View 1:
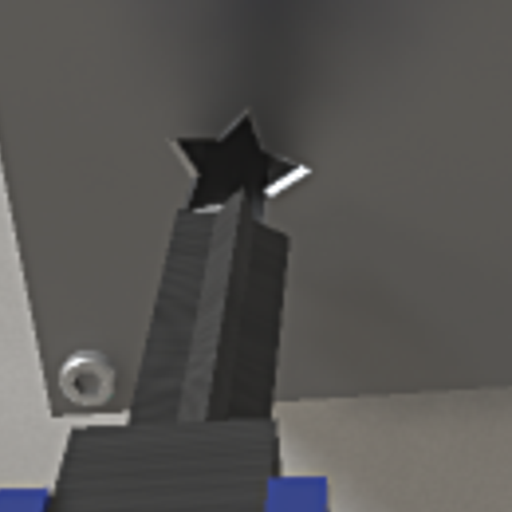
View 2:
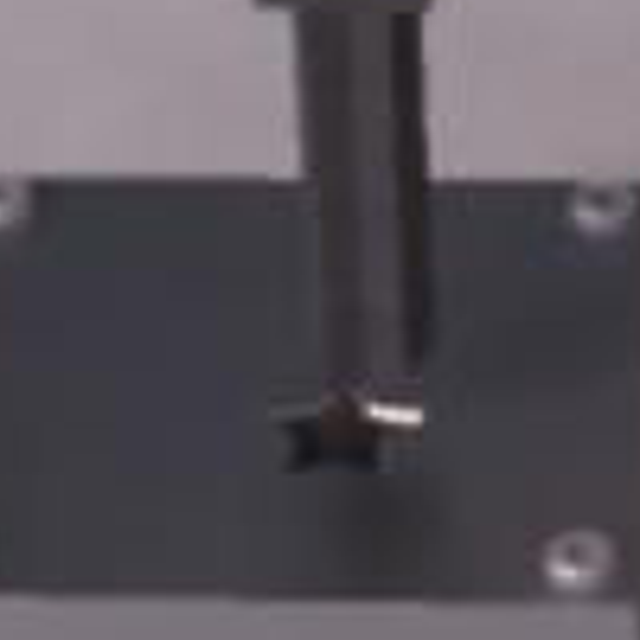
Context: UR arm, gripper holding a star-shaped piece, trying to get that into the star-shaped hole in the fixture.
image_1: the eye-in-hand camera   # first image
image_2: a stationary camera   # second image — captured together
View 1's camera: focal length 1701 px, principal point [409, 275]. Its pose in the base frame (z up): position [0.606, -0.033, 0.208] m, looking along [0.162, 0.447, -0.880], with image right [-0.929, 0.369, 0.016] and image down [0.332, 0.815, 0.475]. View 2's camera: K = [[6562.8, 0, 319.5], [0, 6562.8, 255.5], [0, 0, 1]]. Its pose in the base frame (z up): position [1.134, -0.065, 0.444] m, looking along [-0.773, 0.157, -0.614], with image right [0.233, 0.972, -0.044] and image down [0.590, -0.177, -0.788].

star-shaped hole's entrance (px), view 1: [234, 174]
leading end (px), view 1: [230, 237]
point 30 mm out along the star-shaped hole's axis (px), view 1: [210, 309]
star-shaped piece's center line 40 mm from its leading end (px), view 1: [194, 449]
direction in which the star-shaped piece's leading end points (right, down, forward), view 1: [-0.02, -0.47, 0.88]
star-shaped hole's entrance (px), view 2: [340, 431]
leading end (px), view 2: [371, 364]
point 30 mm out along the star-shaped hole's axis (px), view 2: [327, 186]
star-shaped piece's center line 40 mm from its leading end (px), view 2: [354, 29]
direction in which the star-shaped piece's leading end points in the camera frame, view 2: [0.04, 0.79, 0.61]
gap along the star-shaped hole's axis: 8.5 mm
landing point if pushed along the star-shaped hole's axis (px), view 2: [375, 432]
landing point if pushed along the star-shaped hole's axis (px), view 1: [235, 202]
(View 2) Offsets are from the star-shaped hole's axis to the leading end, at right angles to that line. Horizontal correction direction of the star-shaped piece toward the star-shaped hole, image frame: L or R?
L
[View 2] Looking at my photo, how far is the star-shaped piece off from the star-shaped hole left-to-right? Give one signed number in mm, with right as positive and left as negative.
+3.3 mm
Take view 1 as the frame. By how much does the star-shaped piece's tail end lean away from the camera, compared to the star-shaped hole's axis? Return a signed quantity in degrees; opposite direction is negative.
0
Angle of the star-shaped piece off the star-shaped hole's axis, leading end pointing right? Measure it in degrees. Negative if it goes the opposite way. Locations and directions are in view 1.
0
